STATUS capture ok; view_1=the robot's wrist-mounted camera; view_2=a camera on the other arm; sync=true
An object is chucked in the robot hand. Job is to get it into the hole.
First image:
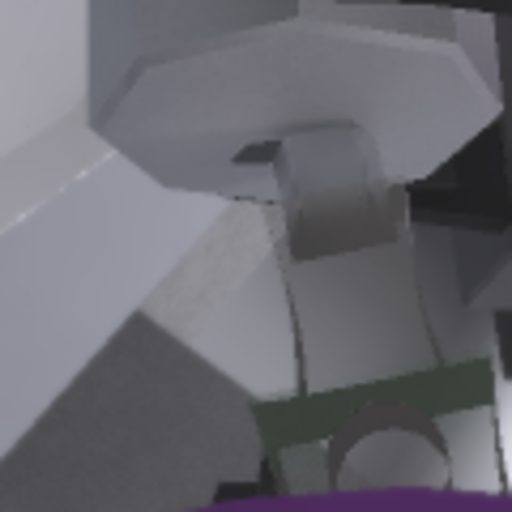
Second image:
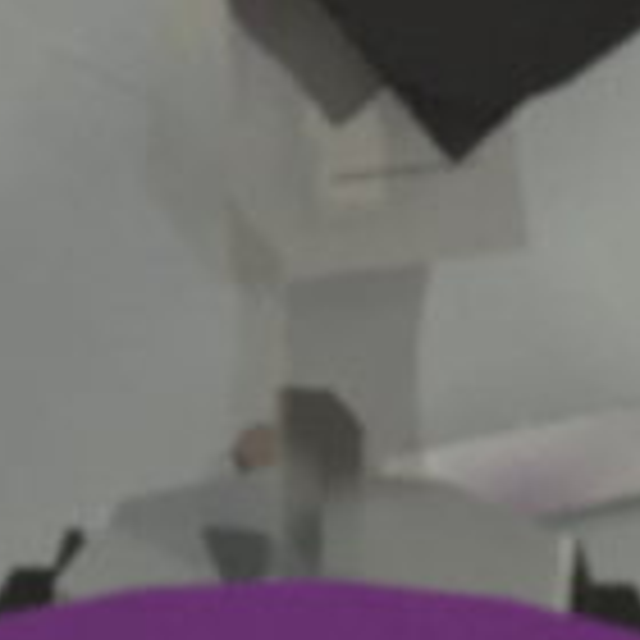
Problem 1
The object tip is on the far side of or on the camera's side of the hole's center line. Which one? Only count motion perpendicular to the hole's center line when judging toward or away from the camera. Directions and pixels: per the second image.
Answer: camera's side
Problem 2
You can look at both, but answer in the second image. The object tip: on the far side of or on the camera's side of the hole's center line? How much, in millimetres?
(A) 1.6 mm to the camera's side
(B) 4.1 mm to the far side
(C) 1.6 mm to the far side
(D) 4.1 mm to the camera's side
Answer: A
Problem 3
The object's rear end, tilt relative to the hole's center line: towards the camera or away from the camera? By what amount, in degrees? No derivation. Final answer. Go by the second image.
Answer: towards, 8°
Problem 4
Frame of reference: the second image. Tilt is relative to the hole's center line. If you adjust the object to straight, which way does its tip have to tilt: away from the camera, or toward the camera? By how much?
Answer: Toward the camera, 8 degrees
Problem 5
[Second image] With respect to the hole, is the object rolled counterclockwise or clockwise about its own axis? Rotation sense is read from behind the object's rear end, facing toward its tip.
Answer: counterclockwise
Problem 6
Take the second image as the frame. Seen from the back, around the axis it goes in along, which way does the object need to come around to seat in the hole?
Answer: Clockwise
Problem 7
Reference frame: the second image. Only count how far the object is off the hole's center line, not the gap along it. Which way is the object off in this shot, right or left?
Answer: It's off to the right.
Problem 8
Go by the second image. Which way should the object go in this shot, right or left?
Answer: It should go left.
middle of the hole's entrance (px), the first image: [288, 151]
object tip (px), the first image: [321, 135]
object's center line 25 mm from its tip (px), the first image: [385, 445]
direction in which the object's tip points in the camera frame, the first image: [-0.18, -0.91, 0.37]
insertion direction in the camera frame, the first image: [-0.04, -0.91, 0.40]
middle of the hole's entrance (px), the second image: [244, 553]
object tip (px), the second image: [322, 553]
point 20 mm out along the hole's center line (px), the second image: [242, 235]
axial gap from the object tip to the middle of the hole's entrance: 0.7 mm
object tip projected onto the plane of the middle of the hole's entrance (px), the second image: [322, 564]
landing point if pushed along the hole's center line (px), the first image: [320, 127]
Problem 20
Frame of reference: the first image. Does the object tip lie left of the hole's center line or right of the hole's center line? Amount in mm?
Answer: right, 2.7 mm
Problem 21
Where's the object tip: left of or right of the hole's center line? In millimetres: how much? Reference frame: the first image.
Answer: right, 2.7 mm
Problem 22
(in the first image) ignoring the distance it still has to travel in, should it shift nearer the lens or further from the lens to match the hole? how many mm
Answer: further from the lens, 4.3 mm
